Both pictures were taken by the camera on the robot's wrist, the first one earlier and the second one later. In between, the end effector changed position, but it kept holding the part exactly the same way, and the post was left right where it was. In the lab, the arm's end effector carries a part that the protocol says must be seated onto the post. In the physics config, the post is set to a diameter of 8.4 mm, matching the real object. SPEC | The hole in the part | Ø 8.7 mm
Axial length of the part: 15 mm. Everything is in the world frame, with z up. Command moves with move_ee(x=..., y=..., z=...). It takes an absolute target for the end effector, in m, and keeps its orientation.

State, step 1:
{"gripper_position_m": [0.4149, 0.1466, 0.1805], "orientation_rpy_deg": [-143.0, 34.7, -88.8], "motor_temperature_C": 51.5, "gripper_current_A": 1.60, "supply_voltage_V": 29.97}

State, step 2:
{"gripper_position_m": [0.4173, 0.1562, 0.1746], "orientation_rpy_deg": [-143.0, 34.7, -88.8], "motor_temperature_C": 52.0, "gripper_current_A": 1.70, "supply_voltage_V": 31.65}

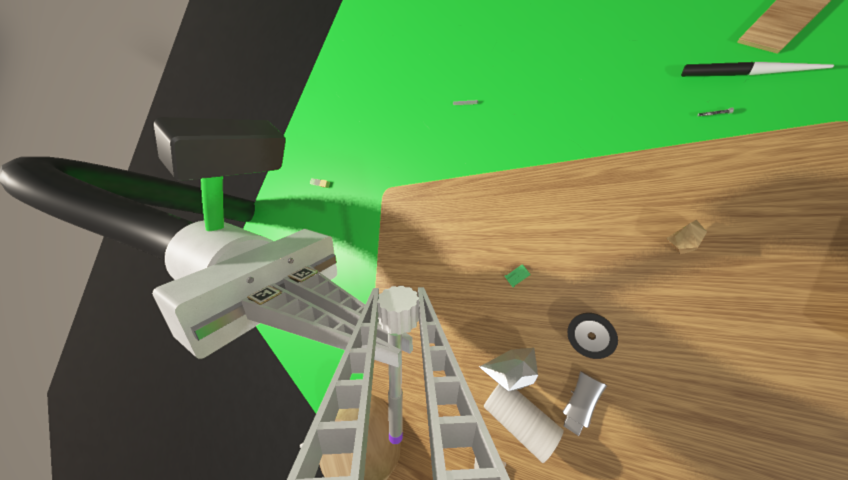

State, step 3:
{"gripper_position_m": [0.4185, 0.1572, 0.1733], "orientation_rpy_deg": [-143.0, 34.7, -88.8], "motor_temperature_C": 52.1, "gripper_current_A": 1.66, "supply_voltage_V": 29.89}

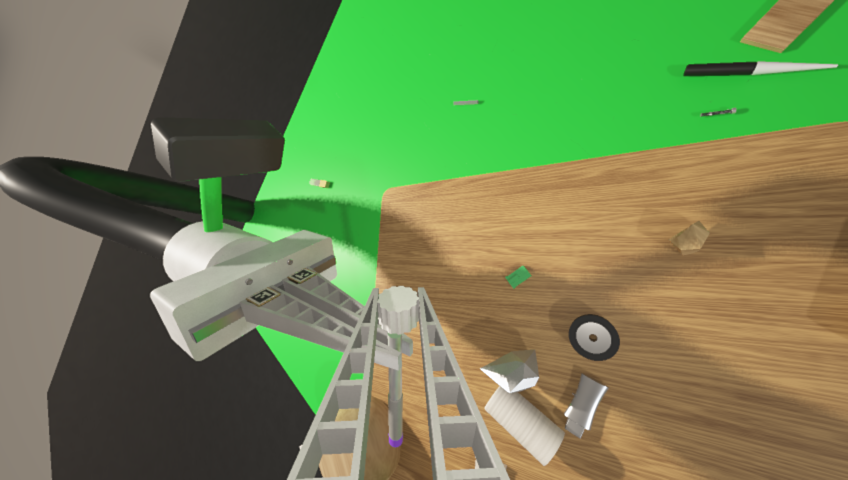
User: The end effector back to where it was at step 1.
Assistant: move_ee(x=0.4149, y=0.1466, z=0.1805)
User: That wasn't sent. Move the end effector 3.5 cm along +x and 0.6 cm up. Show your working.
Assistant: Now at [0.4185, 0.1572, 0.1733]
Move by [0.0350, 0.0000, 0.0060]
x: 0.4185 + 0.0350 = 0.4535
y: 0.1572 + 0.0000 = 0.1572
z: 0.1733 + 0.0060 = 0.1793
Answer: move_ee(x=0.4535, y=0.1572, z=0.1793)
